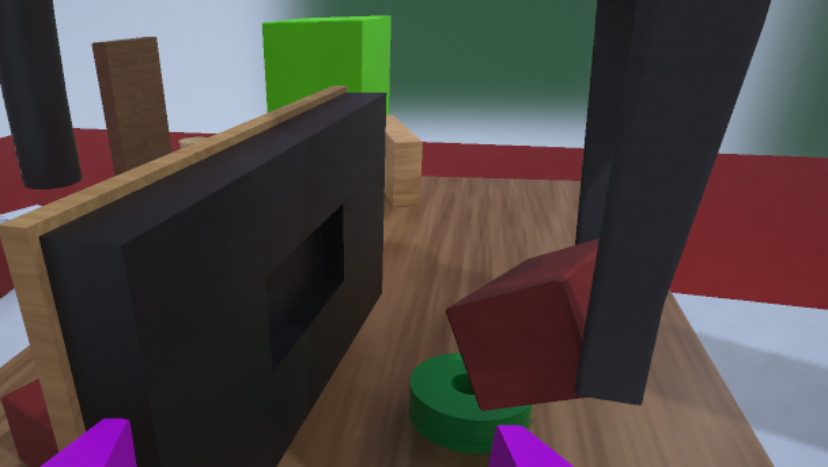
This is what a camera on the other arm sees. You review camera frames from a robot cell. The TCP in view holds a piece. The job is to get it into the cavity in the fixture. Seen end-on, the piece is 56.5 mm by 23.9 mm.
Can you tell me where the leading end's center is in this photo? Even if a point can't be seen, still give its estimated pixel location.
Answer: [504, 325]
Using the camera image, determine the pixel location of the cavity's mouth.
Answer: [311, 279]
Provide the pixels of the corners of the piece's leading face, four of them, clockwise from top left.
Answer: [446, 312], [524, 263], [548, 335], [478, 406]
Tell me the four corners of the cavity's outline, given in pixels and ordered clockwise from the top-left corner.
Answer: [265, 277], [343, 203], [343, 280], [272, 374]
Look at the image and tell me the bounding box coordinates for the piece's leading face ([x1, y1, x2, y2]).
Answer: [446, 263, 548, 406]
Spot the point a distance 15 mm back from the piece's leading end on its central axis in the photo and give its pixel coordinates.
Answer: [563, 312]
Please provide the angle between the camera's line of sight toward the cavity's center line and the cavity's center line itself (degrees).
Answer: 71
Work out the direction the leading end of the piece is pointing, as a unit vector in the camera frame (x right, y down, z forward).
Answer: [-0.73, 0.23, 0.64]
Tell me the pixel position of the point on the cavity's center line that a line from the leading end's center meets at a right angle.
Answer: [507, 302]
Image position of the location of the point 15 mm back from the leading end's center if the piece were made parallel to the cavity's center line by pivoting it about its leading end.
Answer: [568, 333]
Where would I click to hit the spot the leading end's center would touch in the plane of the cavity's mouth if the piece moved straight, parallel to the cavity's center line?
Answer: [313, 300]
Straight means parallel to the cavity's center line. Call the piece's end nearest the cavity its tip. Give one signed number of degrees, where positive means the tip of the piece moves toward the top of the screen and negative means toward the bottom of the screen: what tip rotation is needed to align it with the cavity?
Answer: 20
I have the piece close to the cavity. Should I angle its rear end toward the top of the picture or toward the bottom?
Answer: Bottom
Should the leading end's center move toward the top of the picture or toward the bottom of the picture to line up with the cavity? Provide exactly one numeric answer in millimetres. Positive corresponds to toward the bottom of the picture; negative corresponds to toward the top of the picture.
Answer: -5.8
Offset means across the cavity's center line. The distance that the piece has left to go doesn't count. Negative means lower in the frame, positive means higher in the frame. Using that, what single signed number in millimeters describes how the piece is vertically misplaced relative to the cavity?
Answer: -5.8 mm
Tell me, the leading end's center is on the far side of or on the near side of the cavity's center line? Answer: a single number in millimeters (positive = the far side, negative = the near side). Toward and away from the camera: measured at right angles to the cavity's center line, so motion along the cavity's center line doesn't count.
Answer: 4.0
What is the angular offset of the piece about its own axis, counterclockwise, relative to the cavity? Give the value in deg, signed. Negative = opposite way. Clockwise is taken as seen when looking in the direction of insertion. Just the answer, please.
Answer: -12
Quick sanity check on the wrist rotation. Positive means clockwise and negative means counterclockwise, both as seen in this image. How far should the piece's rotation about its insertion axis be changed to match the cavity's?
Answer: -12°
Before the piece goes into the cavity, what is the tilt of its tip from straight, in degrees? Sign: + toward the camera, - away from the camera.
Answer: -22°
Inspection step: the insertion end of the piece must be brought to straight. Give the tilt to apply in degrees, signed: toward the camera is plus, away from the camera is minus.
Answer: 22°
